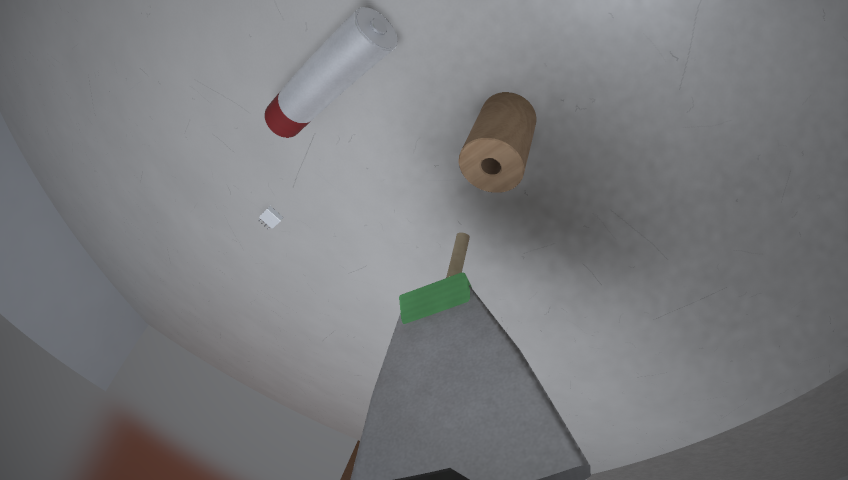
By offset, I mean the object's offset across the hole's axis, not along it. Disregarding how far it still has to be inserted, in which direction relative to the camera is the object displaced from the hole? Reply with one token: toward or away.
away

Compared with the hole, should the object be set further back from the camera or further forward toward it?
Further forward

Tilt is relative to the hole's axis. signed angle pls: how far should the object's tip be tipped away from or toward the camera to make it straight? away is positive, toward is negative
+13°

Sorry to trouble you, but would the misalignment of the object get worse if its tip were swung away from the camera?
No

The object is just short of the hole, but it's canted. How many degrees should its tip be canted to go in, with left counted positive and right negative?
-7°
